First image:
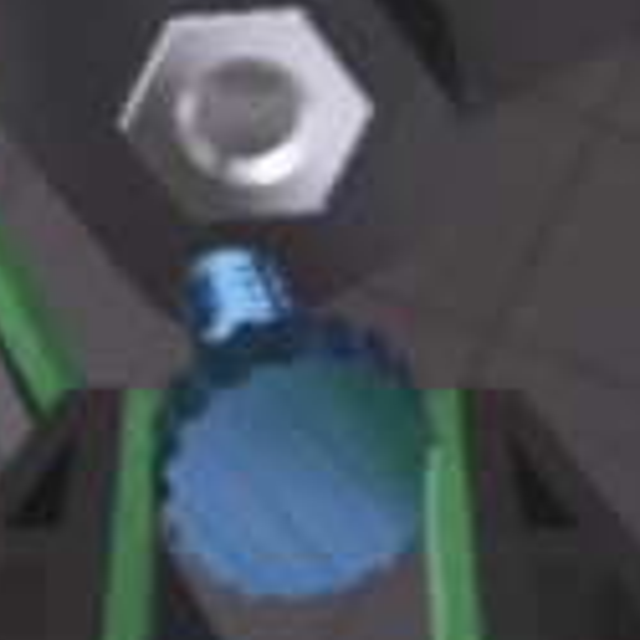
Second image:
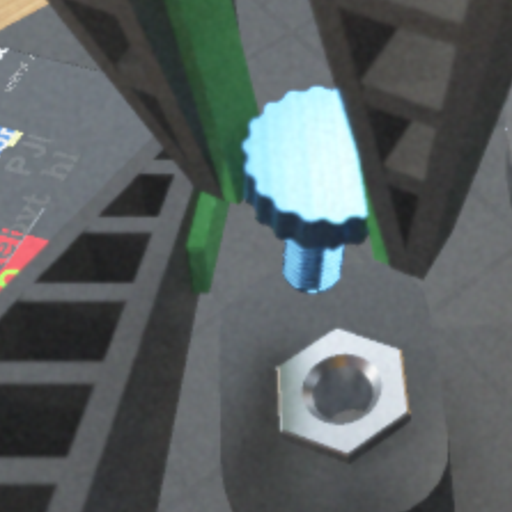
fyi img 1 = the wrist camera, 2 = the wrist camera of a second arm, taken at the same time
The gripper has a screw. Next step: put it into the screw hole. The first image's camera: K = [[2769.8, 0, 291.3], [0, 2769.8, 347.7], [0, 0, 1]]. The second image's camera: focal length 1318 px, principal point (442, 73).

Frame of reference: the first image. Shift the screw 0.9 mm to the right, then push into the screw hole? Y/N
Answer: No. Tilt the screw's rear end 11.8° to the left, pivoting on its tip. Then make that move, and slide it straight in.
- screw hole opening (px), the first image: (246, 119)
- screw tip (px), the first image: (229, 294)
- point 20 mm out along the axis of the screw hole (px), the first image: (243, 230)
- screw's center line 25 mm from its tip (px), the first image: (297, 464)
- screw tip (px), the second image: (311, 269)
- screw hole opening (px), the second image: (341, 388)
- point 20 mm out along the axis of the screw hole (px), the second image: (326, 314)
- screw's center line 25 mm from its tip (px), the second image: (325, 161)
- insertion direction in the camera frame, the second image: [0.05, 0.69, 0.73]
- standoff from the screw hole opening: 30.3 mm
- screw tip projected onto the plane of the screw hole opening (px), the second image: (336, 386)
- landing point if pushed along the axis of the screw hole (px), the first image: (236, 120)
